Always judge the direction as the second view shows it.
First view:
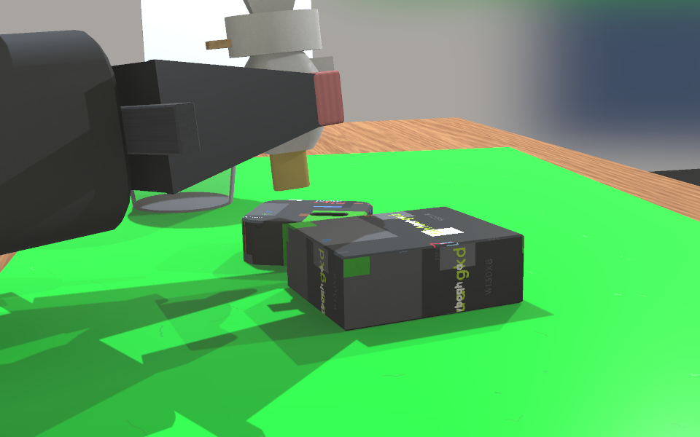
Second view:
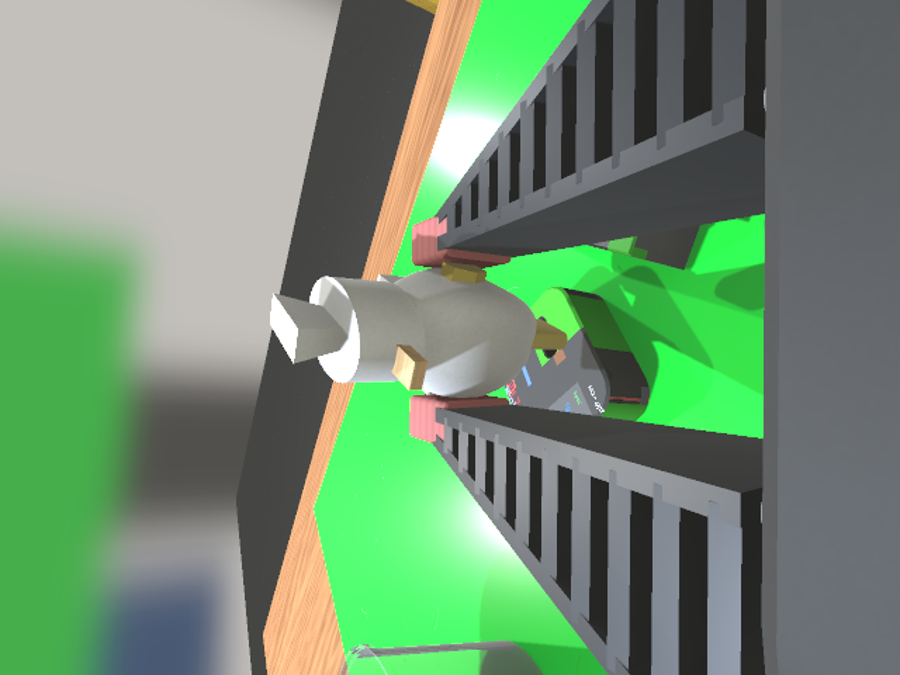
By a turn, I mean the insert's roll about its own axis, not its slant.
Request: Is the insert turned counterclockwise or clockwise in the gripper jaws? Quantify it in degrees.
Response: Clockwise, 22°
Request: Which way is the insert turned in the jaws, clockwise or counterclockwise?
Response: Clockwise
